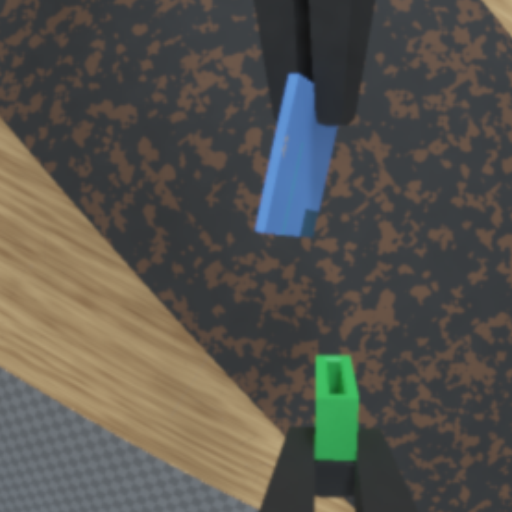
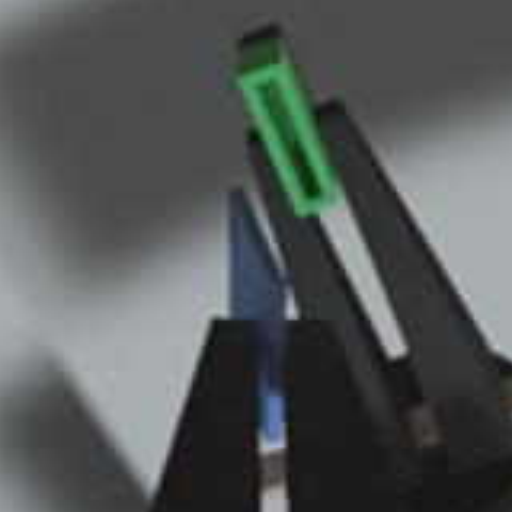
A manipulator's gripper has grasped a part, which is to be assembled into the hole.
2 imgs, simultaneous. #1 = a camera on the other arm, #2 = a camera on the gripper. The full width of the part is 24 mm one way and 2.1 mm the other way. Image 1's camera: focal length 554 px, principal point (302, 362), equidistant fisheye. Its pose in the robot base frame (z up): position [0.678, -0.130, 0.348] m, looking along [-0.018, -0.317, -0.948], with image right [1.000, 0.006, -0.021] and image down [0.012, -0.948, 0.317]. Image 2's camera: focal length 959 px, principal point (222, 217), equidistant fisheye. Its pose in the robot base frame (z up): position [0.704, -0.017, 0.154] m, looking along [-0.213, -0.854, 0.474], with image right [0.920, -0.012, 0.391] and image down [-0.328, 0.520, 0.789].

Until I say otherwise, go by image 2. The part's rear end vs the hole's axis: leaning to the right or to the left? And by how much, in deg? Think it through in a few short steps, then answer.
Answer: Leading end at (234, 257)
30 mm back along its center line: (273, 360)
If it were straight, that would be at (232, 380)
The difference has a component of 42.3 px to the right
At about 7.75 px/mm, that's 42.3 / 7.75 = 5.5 mm
Its rear end leans asin(5.5 / 30) = 11° that way, so its leading end points to the left
Answer: 11 degrees right
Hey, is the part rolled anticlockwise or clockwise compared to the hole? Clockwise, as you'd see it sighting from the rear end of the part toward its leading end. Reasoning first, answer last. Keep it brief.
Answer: Across its leading end, its midline runs from (228, 258) to (241, 257)
Matched to the hole, that would run from (228, 260) to (241, 254)
So it's rolled about 23° clockwise
Answer: Clockwise
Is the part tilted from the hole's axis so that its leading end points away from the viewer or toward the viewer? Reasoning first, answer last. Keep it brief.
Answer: Leading end at (234, 257)
30 mm back along its center line: (273, 360)
If it were straight, that would be at (232, 380)
The difference has a component of 16.5 px toward the viewer
At about 5.99 px/mm, that's 16.5 / 5.99 = 2.8 mm
Its rear end leans asin(2.8 / 30) = 5° that way, so its leading end points away from the viewer
Answer: Away
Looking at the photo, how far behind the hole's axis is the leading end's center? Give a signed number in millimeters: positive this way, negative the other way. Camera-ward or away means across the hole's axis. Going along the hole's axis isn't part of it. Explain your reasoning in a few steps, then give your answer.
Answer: Image 2: leading end at (234, 257), hole at (290, 142)
Image 1: leading end at (286, 234), hole at (335, 374)
Let g be the gap along the axis, d the offset away from image 2's camera, and s the offset to the right in image 2
s ≈ -10.0 mm
In image 2 it looks 17.0 mm out along the axis: 0.43 g + 0.9 d + 0.06 s = 17.0
In image 1 it looks 29.3 mm out along the axis: 0.95 g - 0.3 d - 0.09 s = 29.3
Solving: g = 31.3 mm, d = 4.6 mm
Answer: +4.6
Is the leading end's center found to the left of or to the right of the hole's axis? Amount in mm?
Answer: 10.0 mm left
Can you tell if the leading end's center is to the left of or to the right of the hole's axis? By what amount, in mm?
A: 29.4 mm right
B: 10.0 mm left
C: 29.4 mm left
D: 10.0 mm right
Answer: B
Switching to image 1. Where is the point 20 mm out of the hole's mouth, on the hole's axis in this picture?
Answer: (337, 286)
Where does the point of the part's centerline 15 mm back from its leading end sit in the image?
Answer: (301, 166)
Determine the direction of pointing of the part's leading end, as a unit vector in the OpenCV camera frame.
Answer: [-0.21, 0.94, 0.27]
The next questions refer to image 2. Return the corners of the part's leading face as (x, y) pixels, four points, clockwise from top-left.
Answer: (228, 186), (242, 185), (240, 323), (227, 324)
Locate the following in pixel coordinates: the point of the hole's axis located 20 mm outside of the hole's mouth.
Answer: (295, 195)
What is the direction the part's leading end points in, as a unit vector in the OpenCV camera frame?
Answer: [-0.15, -0.40, 0.90]
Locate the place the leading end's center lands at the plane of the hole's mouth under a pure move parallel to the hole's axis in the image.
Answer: (236, 166)
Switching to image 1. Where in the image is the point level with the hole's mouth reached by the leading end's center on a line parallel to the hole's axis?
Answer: (286, 375)
